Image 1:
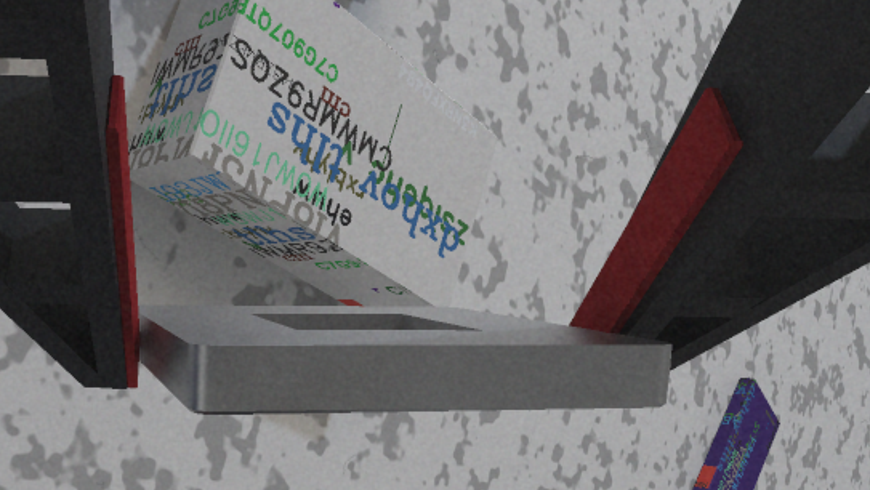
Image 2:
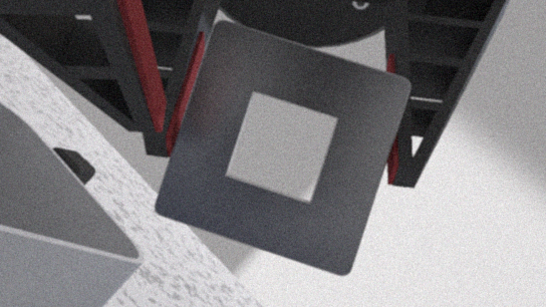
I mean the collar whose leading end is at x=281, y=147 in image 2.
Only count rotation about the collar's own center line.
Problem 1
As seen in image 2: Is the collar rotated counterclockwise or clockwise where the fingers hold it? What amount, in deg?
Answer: clockwise, 11°
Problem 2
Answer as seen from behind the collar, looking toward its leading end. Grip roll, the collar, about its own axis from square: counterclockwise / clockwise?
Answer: counterclockwise
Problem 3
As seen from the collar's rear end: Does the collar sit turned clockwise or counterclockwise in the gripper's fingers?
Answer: counterclockwise
